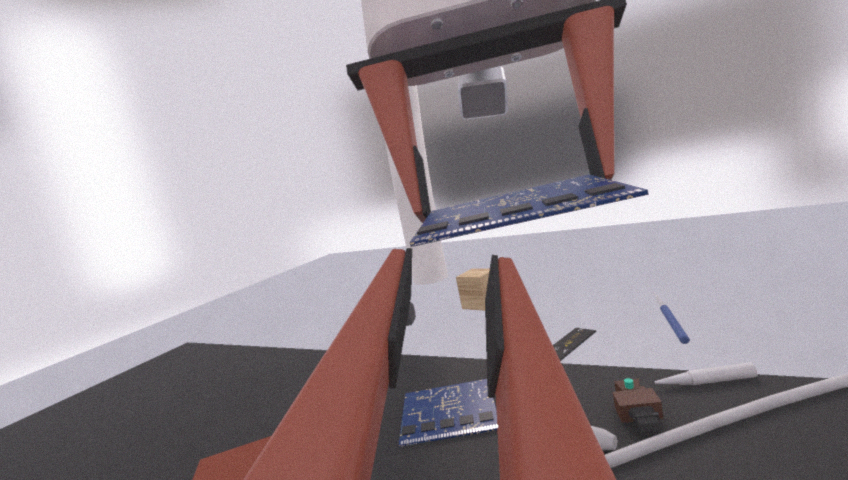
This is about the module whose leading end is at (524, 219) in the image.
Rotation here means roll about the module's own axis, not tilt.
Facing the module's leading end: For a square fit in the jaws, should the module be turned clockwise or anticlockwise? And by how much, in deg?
clockwise, 2 degrees
